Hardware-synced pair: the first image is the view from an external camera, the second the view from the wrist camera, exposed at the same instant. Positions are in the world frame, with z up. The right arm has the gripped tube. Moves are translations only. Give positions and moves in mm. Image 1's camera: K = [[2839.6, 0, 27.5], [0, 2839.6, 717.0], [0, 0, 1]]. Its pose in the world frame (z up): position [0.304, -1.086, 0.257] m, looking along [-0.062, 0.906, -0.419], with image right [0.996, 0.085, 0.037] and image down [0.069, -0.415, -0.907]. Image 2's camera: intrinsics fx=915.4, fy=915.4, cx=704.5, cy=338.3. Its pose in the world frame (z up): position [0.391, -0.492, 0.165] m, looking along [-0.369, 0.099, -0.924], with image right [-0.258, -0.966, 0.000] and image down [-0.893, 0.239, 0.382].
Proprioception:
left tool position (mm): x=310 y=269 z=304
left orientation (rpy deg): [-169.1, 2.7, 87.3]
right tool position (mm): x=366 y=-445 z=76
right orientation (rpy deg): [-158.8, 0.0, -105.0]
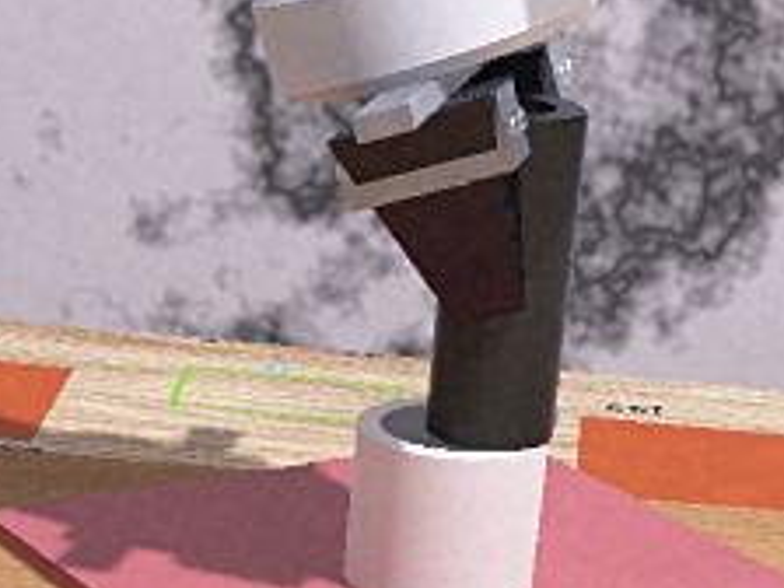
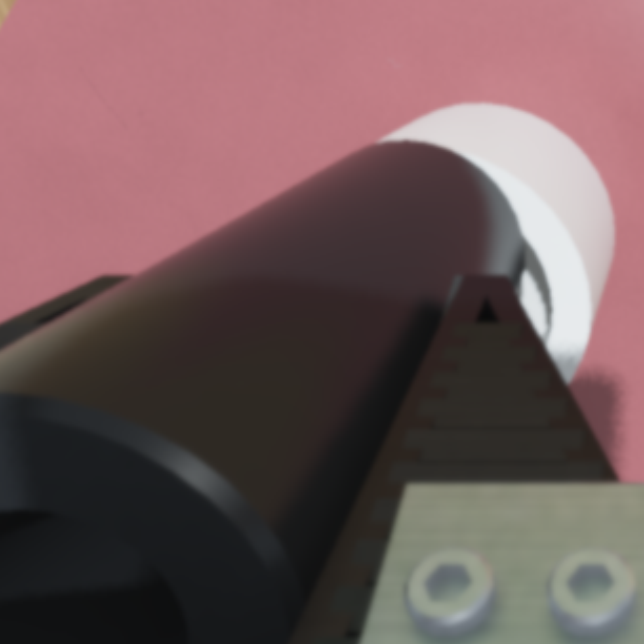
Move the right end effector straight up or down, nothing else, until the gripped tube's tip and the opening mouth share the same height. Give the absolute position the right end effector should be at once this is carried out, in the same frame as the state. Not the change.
x=366 y=-445 z=76

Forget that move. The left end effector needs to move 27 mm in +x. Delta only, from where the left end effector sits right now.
x=27 y=0 z=0
